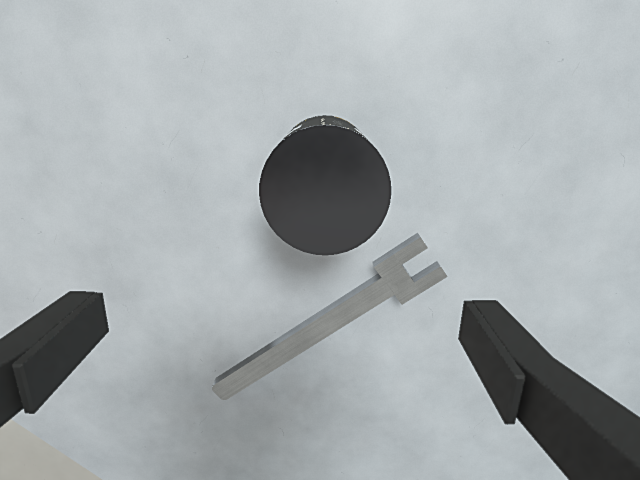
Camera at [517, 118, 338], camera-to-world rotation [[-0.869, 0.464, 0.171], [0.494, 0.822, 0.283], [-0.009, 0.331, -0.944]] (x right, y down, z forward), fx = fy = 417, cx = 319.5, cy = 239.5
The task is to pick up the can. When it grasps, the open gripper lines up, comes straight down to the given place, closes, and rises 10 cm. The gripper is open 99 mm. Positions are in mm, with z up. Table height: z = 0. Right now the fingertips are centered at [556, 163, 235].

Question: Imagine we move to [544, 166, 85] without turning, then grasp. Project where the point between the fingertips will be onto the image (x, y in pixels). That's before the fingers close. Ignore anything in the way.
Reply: [324, 188]

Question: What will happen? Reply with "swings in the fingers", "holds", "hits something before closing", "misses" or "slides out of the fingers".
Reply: holds

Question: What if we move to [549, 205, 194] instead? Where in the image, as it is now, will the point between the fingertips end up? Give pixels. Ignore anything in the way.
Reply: [360, 337]

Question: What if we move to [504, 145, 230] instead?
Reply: [418, 163]

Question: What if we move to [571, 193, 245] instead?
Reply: [288, 439]

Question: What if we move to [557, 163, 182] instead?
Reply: [292, 250]

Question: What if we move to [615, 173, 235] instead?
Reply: [137, 422]
